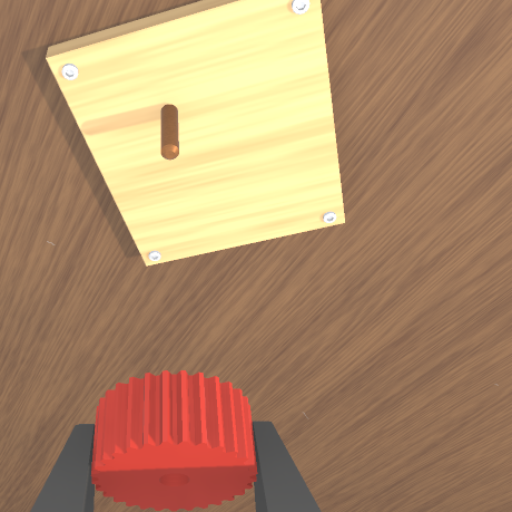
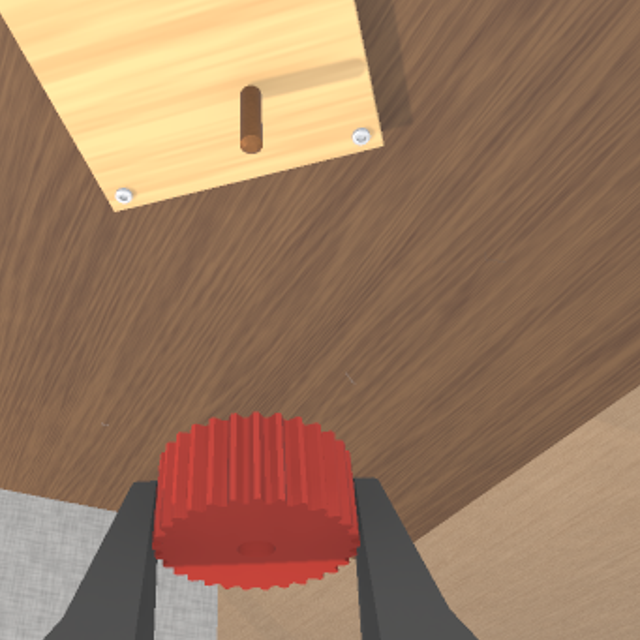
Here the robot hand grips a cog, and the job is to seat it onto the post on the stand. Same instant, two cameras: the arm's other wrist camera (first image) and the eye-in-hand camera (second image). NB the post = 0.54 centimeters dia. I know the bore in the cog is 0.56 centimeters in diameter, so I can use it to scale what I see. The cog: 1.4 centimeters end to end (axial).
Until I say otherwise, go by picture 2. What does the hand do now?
It's lined up and straight, so slide it straight on.
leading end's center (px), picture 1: (173, 412)
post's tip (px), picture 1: (170, 154)
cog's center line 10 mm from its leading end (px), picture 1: (174, 460)
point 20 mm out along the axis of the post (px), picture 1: (170, 199)
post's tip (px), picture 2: (251, 147)
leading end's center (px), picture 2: (255, 466)
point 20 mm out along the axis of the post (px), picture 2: (252, 203)
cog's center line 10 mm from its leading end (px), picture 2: (256, 525)
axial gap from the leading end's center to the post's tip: 84 mm
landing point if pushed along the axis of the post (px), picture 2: (251, 148)
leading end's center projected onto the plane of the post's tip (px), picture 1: (170, 154)
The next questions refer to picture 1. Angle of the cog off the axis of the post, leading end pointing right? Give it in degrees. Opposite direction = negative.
0
